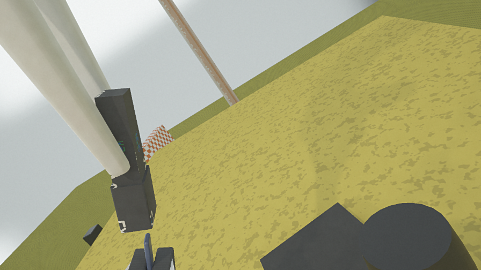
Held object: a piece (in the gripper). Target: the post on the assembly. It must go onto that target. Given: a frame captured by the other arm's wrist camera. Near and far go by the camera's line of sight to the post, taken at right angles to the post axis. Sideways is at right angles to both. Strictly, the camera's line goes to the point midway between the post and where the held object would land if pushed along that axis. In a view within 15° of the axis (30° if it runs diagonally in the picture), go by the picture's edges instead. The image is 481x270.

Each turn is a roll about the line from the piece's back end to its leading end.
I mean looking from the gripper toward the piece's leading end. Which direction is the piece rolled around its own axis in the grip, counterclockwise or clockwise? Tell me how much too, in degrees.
0°
